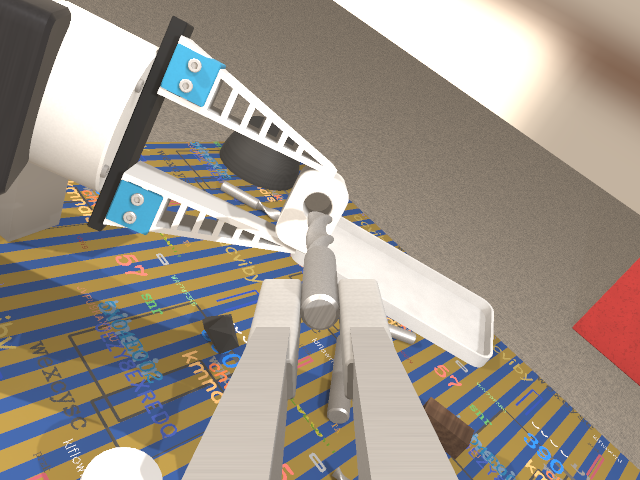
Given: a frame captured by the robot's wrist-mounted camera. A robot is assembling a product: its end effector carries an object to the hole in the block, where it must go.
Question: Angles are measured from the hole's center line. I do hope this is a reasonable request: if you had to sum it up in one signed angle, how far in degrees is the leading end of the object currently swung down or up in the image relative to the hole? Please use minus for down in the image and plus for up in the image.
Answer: +4°

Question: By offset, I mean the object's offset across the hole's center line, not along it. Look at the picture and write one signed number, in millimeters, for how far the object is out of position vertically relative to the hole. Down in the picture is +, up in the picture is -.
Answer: +1.8 mm

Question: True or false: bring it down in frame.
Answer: False

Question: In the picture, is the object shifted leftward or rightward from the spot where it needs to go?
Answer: It's shifted rightward.

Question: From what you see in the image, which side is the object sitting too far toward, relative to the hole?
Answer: The right
